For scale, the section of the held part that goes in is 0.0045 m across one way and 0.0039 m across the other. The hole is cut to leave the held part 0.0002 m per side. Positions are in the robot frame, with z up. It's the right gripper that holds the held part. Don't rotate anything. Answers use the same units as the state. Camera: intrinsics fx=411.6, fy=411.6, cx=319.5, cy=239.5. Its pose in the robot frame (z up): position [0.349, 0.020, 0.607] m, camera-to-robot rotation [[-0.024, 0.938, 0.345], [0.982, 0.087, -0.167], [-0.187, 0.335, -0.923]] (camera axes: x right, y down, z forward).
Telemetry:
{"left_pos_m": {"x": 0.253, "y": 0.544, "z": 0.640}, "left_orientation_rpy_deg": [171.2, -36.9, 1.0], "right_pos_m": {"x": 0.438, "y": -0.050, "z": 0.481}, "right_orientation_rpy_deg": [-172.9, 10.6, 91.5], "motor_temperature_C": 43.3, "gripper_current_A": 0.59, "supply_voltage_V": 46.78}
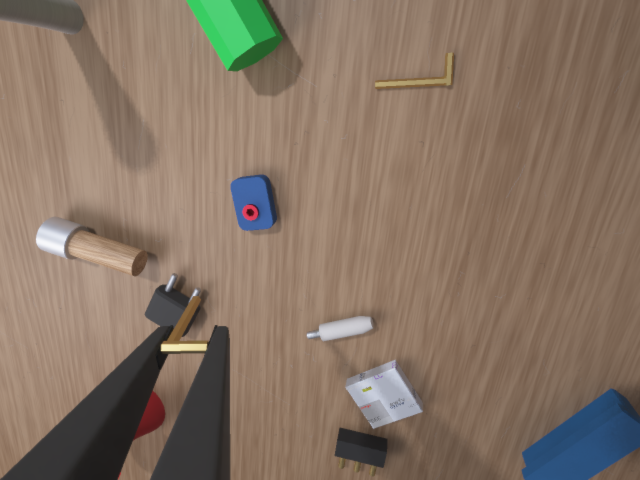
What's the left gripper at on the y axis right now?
0.544
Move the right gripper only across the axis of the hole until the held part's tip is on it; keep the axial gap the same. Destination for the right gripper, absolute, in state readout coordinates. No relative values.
{"x": 0.422, "y": -0.055, "z": 0.481}
